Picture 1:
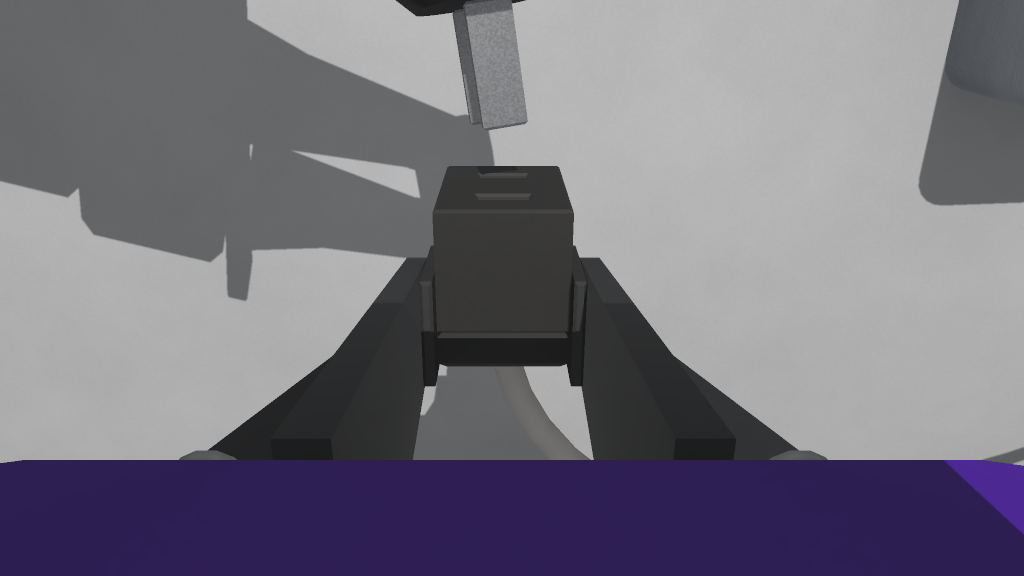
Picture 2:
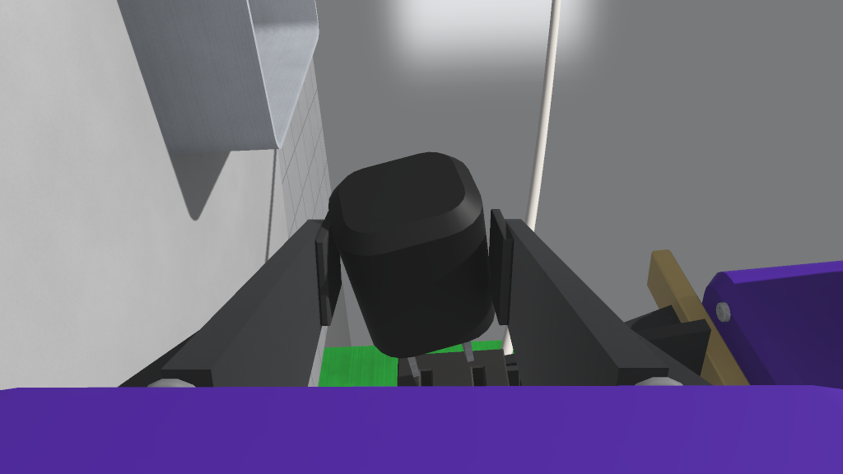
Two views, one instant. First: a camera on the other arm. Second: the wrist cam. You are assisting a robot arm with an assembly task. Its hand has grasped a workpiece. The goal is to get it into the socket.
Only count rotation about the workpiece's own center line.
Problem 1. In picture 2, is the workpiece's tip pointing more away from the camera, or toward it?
away
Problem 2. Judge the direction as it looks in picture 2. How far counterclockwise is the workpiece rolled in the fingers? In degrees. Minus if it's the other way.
12
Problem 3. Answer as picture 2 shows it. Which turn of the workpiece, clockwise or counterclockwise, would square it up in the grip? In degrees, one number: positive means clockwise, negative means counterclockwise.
12
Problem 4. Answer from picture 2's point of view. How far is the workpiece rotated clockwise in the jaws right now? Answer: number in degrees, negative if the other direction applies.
-12
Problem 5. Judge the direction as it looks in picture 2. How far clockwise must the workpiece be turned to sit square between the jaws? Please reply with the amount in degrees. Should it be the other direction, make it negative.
12
